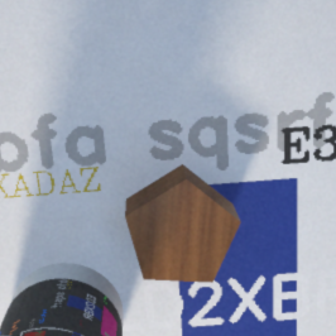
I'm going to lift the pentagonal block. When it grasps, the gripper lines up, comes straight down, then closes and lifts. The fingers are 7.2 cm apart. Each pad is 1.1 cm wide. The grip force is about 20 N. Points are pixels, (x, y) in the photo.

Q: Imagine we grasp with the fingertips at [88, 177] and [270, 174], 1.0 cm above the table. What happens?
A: A finger catches its edge, and pushes it aside.
